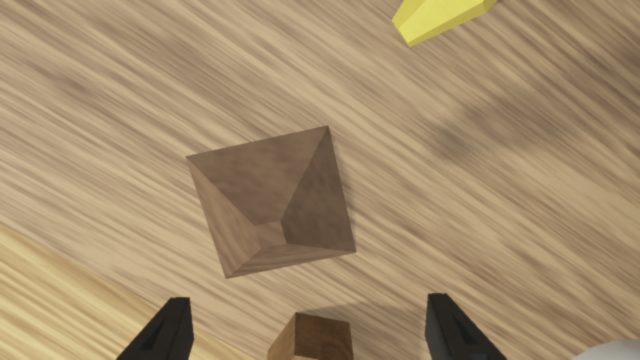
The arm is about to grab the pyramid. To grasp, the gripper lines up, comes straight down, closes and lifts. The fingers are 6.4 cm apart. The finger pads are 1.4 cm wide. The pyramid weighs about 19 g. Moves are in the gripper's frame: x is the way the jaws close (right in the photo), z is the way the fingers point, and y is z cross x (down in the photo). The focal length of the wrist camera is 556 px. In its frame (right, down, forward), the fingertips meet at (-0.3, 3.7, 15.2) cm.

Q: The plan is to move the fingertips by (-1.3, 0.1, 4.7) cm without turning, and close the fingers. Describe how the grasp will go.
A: The fingers miss it, and close on air.

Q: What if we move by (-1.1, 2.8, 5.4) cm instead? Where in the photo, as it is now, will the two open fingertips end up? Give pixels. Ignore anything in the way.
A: (196, 294) and (363, 291)

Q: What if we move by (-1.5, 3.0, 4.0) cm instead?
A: (179, 319) and (356, 317)
